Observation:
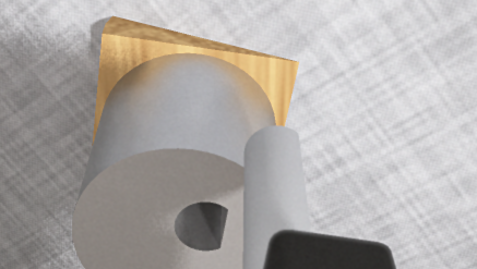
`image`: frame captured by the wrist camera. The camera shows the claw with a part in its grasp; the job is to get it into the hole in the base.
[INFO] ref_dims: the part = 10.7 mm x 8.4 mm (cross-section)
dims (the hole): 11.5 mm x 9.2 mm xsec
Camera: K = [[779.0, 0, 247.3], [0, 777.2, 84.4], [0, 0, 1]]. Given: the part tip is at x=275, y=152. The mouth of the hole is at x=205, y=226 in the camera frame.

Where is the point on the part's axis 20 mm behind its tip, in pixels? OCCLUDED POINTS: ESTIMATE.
x=280, y=218
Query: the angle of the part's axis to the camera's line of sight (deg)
29.1°
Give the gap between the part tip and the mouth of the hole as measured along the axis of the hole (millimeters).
1.9 mm
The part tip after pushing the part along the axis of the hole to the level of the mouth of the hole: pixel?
x=275, y=145
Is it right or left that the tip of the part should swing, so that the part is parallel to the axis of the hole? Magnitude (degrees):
left, 0.9°
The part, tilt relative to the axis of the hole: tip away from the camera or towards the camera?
away
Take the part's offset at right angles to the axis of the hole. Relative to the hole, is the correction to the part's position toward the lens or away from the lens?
Away from the lens
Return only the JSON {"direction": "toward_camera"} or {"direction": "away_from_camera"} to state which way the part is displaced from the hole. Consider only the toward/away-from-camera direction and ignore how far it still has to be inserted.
{"direction": "toward_camera"}
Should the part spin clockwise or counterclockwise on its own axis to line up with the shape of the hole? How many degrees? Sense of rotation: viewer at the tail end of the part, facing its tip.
0.0°
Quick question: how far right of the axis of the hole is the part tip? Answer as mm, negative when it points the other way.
12.4
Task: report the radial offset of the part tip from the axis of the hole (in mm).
21.6 mm
